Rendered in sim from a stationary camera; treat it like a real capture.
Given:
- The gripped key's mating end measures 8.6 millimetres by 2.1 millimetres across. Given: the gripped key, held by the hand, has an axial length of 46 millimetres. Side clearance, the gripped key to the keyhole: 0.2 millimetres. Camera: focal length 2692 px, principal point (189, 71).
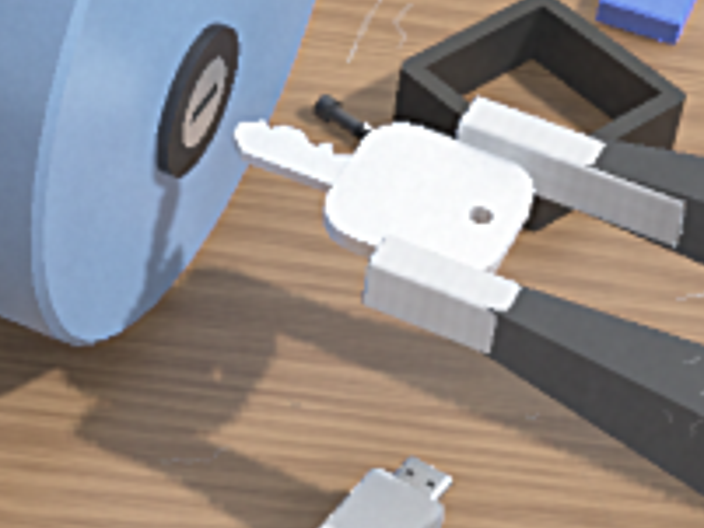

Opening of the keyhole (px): (204, 102)
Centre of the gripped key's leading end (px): (236, 133)
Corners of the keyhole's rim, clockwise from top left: (217, 79), (216, 92), (190, 126), (191, 113)
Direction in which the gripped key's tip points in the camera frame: [-0.90, -0.33, 0.29]
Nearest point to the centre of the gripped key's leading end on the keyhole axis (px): (241, 116)
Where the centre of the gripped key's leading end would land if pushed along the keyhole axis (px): (199, 118)
